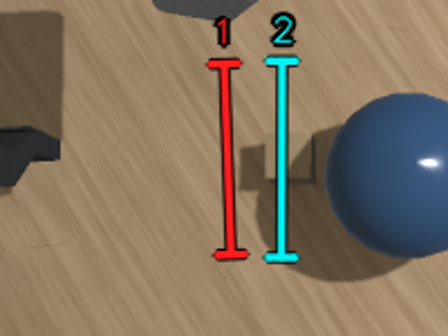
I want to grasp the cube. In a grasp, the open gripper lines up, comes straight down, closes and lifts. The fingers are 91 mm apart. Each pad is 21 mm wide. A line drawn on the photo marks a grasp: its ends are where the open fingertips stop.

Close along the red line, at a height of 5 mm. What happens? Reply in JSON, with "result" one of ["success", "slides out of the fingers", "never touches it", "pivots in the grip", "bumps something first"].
{"result": "never touches it"}
